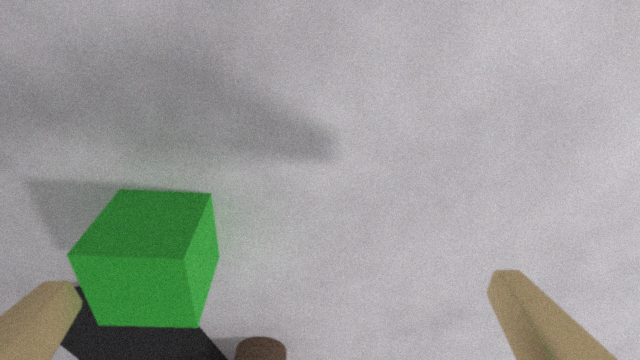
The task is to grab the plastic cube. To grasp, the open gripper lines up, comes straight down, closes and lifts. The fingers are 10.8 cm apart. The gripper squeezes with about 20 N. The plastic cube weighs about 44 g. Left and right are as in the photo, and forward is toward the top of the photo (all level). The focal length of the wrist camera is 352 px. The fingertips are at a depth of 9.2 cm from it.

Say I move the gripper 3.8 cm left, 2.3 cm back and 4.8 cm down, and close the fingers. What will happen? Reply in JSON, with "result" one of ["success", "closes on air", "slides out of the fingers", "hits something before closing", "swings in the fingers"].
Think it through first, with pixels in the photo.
Open fingertips: (70, 234) and (334, 227)
Their height above the table: 0.8 cm
Way in: clear.
The fingers overlap it by 2.9 cm from their tips.
Width at the pads: 3.6 cm
Once gripped, the pads press on it head-on.
Weight: about 44 g
Center of mass: (157, 256), 0.3 cm horizontally from the middle of where it's gripped
The pads can hold that.
Answer: {"result": "success"}
